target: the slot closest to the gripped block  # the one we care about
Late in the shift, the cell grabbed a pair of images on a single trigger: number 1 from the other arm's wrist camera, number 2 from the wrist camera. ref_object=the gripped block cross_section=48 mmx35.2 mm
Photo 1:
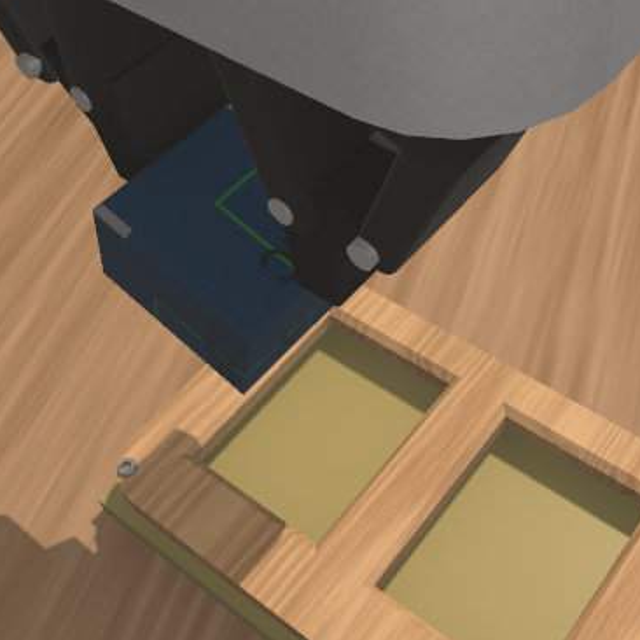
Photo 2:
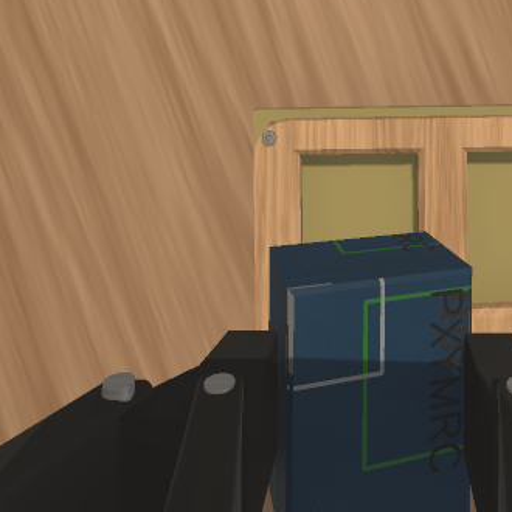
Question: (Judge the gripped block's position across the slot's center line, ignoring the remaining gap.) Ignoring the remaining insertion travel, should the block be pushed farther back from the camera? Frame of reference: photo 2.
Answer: No.

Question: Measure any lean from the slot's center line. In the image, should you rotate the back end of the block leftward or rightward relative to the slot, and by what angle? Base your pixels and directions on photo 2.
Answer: Leftward, 18°

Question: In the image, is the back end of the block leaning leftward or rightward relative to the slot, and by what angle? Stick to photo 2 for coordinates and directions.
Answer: Rightward, 18°

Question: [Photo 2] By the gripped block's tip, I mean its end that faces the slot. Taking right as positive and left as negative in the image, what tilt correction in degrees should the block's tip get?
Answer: 18°
